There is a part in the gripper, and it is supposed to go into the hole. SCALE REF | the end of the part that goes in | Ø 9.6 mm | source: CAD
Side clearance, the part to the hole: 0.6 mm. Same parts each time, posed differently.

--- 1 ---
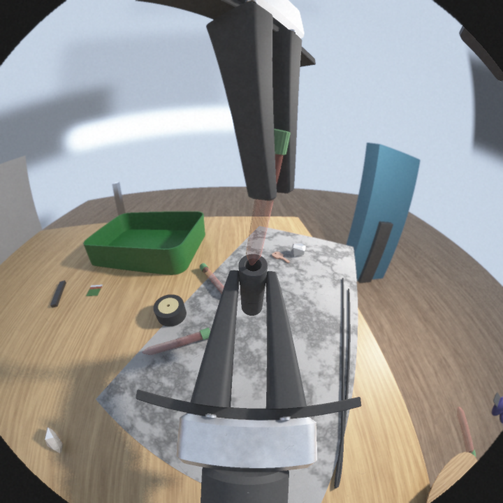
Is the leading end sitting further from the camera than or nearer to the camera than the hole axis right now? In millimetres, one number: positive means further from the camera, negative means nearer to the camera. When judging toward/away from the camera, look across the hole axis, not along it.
-1.2
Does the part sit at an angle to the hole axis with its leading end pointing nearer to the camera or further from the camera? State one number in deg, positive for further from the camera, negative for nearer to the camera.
-8
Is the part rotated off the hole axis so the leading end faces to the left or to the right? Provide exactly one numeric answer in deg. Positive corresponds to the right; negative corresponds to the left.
-7
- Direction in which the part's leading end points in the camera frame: [-0.14, 0.77, 0.63]

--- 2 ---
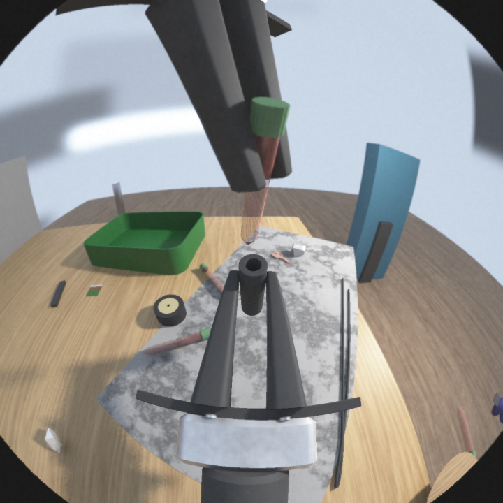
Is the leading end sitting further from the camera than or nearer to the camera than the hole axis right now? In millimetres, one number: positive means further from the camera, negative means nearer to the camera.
2.9
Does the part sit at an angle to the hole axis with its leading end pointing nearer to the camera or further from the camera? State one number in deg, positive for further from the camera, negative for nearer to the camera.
12
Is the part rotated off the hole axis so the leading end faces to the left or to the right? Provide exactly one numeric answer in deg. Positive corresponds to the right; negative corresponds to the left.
-5
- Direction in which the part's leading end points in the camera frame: [-0.10, 0.50, 0.86]

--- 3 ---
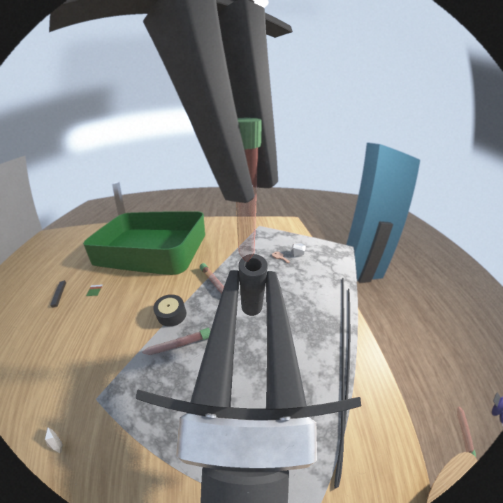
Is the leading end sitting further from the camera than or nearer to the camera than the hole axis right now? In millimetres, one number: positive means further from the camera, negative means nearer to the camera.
-2.1
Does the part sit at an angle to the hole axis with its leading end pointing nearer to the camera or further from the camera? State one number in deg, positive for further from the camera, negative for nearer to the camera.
0
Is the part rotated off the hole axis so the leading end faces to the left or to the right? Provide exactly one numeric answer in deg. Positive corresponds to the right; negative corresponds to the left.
0
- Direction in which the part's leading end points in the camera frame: [0.00, 0.68, 0.73]

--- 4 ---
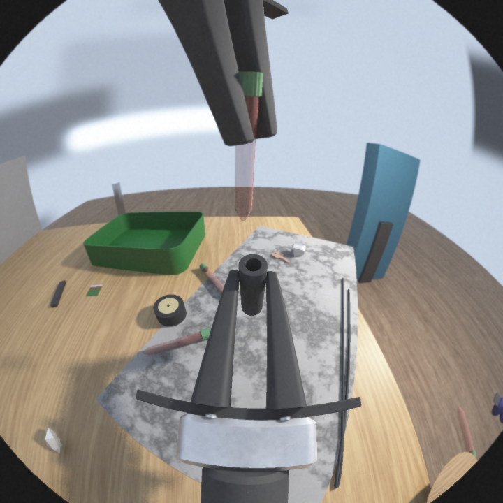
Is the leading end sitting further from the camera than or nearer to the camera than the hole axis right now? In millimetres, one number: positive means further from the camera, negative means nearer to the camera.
12.8
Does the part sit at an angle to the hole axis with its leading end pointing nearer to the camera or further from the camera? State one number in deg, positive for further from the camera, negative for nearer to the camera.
2
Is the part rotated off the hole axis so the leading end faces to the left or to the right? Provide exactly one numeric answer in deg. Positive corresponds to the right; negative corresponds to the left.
-2
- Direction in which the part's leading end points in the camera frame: [-0.04, 0.66, 0.75]

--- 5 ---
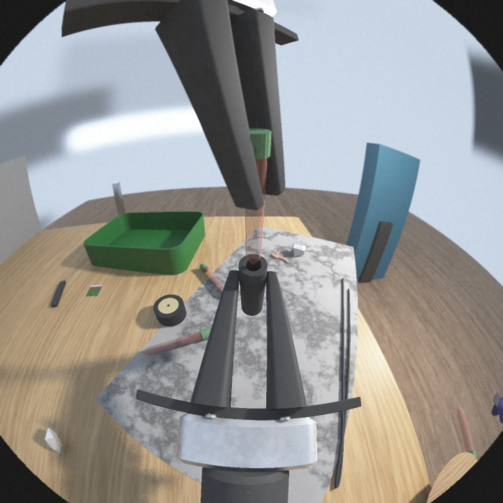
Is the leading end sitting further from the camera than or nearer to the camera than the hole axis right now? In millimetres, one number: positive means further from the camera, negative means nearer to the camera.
0.0
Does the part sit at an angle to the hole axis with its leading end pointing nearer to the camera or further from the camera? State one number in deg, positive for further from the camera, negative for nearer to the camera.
0
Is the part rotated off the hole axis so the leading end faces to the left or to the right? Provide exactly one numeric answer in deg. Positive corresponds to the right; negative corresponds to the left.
0
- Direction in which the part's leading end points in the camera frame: [0.00, 0.68, 0.73]

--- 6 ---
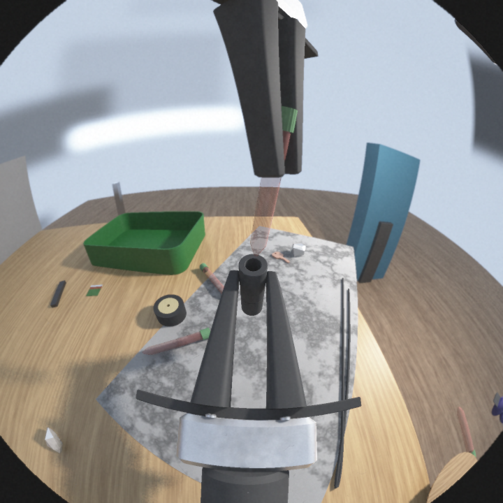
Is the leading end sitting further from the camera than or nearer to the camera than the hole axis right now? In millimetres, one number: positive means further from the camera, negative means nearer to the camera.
-3.0
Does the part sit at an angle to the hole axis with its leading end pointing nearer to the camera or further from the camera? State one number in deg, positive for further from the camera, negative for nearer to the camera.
-10
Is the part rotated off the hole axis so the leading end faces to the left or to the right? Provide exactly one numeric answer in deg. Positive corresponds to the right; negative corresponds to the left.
-7
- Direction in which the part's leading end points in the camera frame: [-0.14, 0.79, 0.60]

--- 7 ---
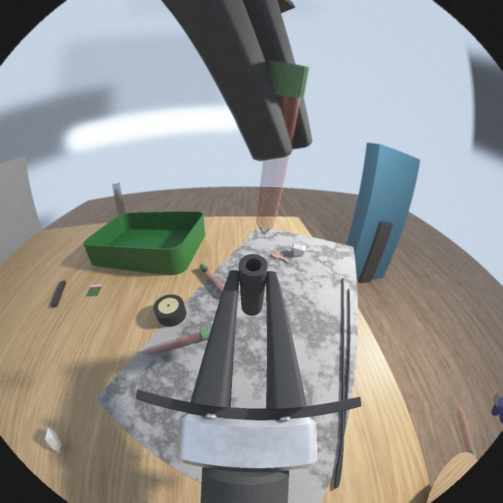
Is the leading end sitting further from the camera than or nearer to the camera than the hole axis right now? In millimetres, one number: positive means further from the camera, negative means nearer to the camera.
-0.8
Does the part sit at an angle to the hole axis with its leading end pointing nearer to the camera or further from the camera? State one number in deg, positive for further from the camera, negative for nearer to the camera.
9
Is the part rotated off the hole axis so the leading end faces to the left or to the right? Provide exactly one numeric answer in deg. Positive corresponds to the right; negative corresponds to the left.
-3
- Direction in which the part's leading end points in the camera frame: [-0.05, 0.55, 0.83]
